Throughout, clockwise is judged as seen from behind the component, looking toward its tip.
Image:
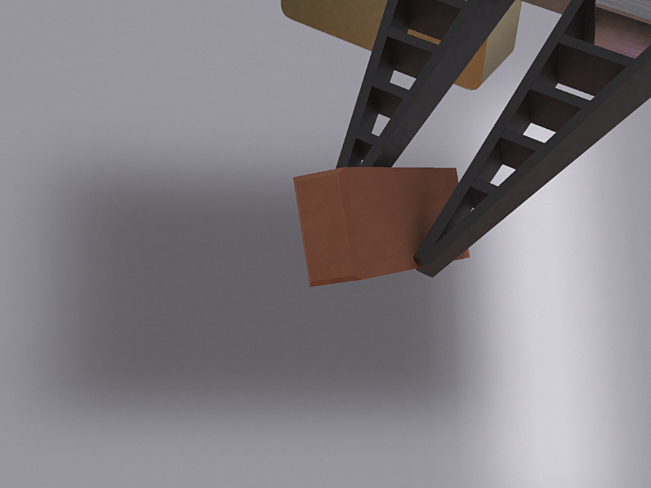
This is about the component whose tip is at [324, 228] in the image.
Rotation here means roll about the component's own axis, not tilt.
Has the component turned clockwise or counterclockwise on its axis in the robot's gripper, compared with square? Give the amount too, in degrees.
Clockwise, 31°
